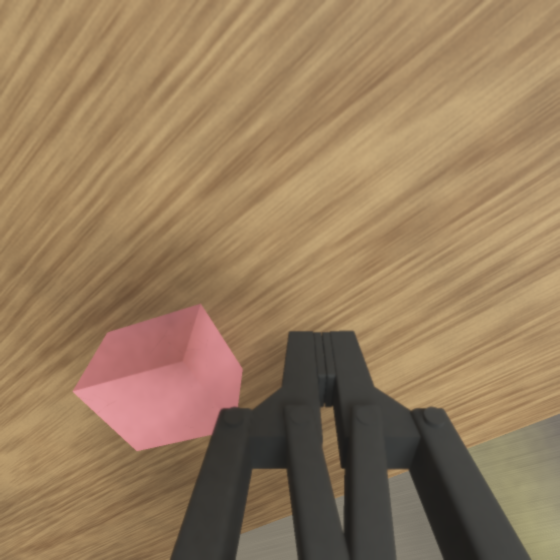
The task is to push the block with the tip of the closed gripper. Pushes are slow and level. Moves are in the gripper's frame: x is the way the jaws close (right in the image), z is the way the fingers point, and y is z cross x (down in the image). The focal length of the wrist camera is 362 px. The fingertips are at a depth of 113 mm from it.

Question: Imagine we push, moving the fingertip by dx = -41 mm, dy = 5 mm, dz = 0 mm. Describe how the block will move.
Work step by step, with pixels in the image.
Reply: The push goes from (320, 347) to (190, 358).
In the image, it goes mostly left.
The center of mass is at (168, 378). Projected to the push's height, it's at (164, 389).
The push's line passes above the center of mass.
Pushing left, above the center of mass, turns it counterclockwise.
Answer: It slides, and turns counterclockwise by about 20° (seen from above).

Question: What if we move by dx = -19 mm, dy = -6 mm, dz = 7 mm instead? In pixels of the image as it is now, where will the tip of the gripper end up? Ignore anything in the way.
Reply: (258, 316)

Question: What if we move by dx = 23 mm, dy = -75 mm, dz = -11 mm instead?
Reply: (481, 74)

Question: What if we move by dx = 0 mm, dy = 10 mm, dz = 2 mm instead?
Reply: (318, 364)
